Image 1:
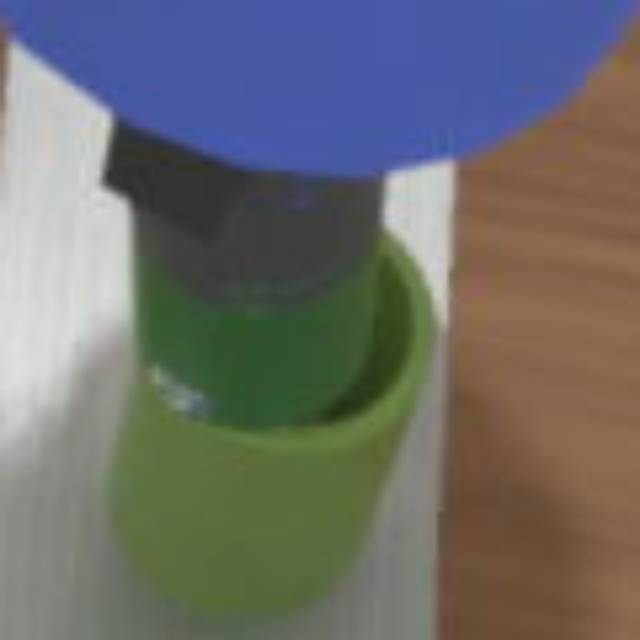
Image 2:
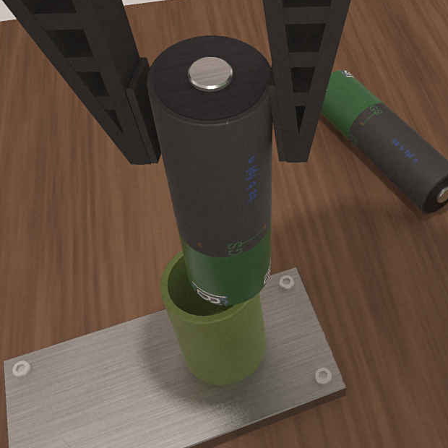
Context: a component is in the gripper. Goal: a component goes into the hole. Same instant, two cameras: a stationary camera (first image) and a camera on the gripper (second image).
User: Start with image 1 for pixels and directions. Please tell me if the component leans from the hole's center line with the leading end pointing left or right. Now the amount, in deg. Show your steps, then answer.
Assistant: Leading end at (251, 322)
20 mm back along its center line: (255, 225)
If it were straight, that would be at (281, 219)
The difference has a component of 23.0 px left
At about 12.06 px/mm, that's 23.0 / 12.06 = 1.9 mm
Its top leans asin(1.9 / 20) = 5° that way, so its leading end points right
Answer: 5 degrees right
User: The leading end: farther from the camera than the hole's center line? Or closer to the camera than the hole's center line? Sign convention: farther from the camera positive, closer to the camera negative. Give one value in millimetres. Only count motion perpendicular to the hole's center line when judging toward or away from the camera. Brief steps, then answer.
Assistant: Image 1: leading end at (251, 322), hole at (293, 318)
Image 2: leading end at (229, 267), hole at (208, 279)
Let g be the gap along the axis, d the offset away from image 1's camera, and s the offset to the right in image 1
s ≈ -3.4 mm
In image 1 it looks -1.5 mm out along the axis: 0.45 g + 0.89 d + 0.01 s = -1.5
In image 2 it looks 5.8 mm across the axis (right is positive): -0.99 d + 0.16 s = 5.8
Solving: g = 9.4 mm, d = -6.4 mm
Answer: -6.4
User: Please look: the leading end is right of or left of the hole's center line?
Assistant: left
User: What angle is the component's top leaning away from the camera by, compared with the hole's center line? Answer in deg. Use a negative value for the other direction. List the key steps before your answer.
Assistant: If it were straight, the component would be seen about 27° from end-on
It's seen about 24° from end-on
Its top leans 27 - 24 = 3° closer to the camera, so its leading end points farther from the camera
Answer: -3
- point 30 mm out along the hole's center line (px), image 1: (340, 162)
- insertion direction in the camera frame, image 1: [-0.02, 0.43, 0.90]
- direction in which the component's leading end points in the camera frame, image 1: [0.09, 0.41, 0.91]
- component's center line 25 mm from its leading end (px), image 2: (224, 216)
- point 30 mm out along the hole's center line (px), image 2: (191, 212)
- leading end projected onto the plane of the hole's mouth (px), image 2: (233, 286)
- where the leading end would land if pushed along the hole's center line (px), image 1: (238, 368)
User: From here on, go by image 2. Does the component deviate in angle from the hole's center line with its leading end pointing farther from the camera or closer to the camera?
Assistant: farther
